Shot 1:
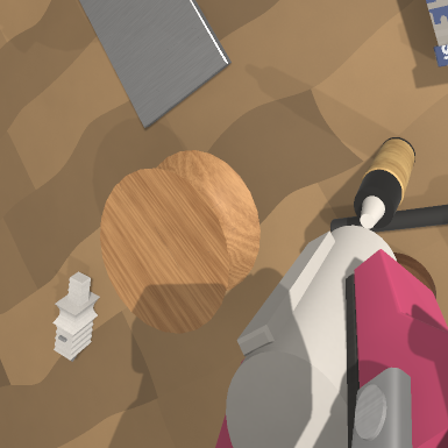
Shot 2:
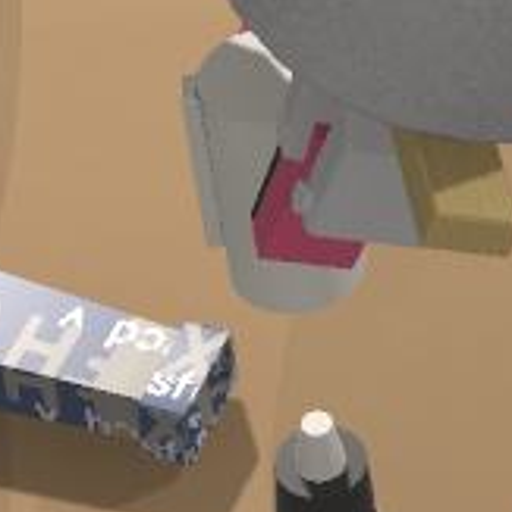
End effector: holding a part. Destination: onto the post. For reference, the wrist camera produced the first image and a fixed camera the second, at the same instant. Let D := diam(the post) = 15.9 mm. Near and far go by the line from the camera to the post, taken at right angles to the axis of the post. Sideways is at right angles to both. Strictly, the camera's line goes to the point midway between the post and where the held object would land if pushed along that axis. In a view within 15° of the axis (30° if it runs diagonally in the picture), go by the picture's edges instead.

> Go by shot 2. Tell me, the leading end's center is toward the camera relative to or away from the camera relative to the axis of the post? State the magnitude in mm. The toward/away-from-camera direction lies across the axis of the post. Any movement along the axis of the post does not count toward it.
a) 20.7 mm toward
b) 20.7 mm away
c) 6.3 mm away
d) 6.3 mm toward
c

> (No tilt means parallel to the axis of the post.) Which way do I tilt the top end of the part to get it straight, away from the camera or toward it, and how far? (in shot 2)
Toward the camera, 3 degrees

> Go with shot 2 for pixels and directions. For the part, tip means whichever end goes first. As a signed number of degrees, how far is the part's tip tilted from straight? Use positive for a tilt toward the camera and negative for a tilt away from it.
+3°

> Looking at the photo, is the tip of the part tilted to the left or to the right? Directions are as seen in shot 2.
To the right.

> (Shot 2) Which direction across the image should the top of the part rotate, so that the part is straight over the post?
Right

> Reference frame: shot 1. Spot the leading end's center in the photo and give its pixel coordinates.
x=357, y=268

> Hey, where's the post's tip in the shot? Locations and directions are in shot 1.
x=367, y=221

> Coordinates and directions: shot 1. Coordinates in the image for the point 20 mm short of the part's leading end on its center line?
x=331, y=330

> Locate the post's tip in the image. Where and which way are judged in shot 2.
x=316, y=423

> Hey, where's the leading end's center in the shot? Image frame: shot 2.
x=298, y=265

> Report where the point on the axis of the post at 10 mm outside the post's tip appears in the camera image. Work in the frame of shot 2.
x=312, y=380

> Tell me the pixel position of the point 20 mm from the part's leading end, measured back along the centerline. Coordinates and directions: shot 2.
x=283, y=168

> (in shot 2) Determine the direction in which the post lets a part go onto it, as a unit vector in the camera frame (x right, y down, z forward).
[0.02, 0.76, 0.65]

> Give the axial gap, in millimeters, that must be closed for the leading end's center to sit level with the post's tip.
28.7 mm

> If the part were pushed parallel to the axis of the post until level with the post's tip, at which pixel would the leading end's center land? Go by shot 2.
x=310, y=391

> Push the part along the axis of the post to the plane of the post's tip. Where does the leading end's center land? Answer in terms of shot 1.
x=381, y=210
